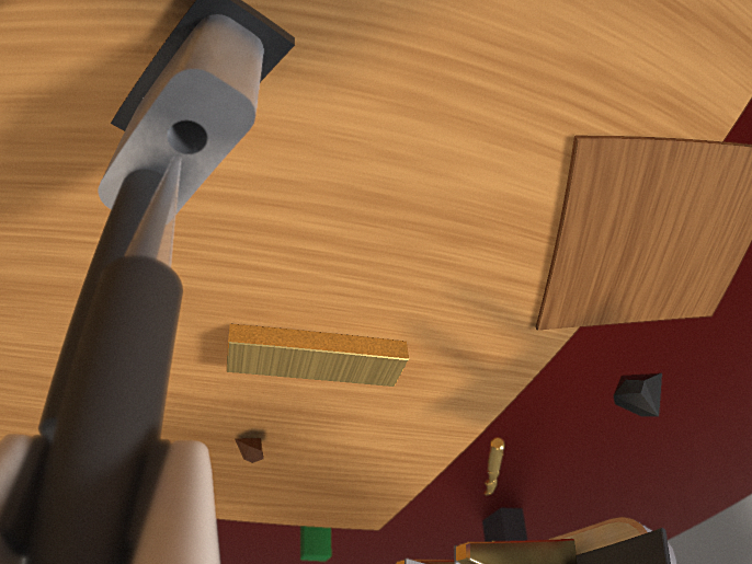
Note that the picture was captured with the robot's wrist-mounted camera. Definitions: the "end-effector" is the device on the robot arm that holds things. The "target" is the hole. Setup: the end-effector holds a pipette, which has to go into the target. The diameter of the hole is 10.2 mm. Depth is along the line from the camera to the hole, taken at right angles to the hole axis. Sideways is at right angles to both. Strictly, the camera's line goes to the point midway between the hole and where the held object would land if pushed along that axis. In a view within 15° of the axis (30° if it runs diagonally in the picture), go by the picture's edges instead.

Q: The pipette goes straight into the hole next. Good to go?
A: No. Tilt the pipette's back end 3° further from the camera, pivoting on its leading end. Move the pipette 0.8 mm to the right. Then slide it straight in.
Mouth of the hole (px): [187, 137]
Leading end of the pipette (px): [177, 158]
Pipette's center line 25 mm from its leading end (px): [159, 219]
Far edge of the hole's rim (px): [182, 153]
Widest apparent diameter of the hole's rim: 41 px
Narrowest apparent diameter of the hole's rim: 34 px
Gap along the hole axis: 10.0 mm
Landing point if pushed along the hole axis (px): [183, 137]
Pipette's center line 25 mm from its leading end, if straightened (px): [157, 224]
